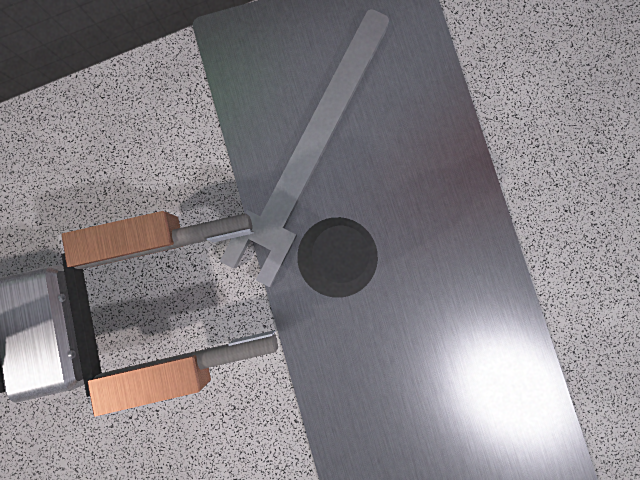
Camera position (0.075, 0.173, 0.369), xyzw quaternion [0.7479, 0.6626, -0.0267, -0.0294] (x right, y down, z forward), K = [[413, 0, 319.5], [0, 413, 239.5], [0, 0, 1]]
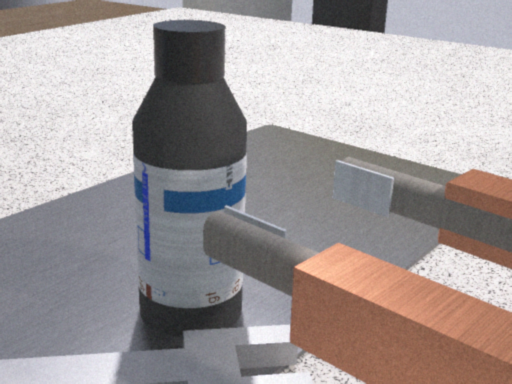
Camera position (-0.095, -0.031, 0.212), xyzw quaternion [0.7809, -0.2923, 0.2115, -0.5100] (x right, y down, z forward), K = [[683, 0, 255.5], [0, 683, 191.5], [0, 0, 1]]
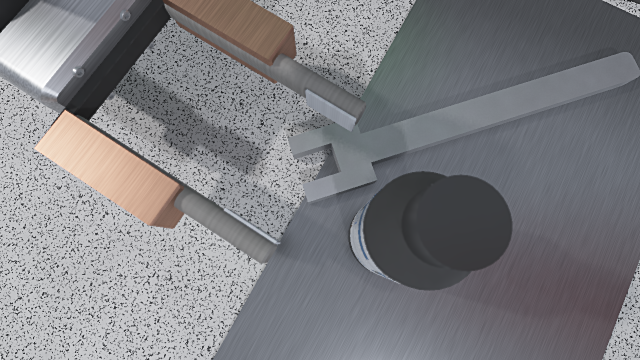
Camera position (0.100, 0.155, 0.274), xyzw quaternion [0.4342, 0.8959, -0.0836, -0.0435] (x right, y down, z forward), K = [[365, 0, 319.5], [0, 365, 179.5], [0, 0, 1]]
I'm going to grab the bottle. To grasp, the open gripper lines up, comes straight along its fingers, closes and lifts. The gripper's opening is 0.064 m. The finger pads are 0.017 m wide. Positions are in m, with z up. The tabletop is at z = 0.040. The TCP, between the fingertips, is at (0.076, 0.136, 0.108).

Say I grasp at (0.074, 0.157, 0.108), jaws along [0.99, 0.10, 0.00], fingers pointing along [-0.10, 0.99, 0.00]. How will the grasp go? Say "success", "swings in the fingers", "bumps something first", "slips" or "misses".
misses
